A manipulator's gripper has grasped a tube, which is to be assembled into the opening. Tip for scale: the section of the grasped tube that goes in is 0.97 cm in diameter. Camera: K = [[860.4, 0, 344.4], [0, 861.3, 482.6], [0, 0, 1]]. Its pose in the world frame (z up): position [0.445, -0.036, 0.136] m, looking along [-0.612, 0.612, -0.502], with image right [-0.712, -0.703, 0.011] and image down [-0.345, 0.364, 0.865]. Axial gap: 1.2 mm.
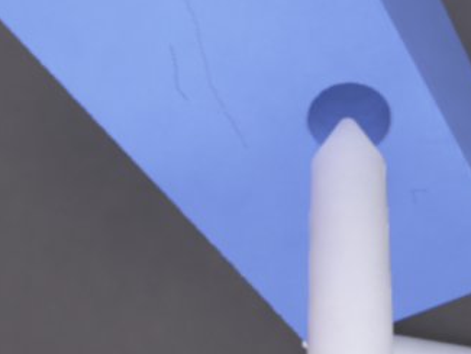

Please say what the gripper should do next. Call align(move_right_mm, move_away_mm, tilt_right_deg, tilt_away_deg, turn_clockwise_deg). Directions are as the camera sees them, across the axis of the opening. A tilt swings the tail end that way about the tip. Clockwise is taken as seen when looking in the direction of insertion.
align(0.2, 0.3, 0, 0, 0)

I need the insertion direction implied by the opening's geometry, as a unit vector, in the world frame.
[0.00, 0.00, -1.00]

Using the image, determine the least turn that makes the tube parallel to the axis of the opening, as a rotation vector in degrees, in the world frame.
[0, 0, 0]

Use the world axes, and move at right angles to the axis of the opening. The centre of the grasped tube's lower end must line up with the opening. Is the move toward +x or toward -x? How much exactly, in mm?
-x, 0.4 mm
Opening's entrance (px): x=349, y=122
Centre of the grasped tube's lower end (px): x=347, y=125
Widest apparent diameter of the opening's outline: 83 px
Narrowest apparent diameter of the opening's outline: 72 px
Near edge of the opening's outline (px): x=348, y=84
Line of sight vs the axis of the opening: 37°
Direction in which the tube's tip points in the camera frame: [-0.01, -0.87, 0.50]
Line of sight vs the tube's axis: 38°
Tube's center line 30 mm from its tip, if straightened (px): x=350, y=294
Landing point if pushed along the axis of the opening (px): x=347, y=119
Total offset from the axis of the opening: 0.4 mm
